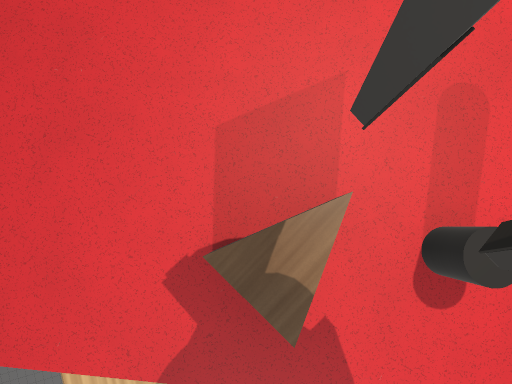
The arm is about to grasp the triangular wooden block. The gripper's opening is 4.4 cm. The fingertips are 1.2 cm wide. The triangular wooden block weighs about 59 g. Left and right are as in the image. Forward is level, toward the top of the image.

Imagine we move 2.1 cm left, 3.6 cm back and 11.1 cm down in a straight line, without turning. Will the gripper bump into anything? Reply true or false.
true
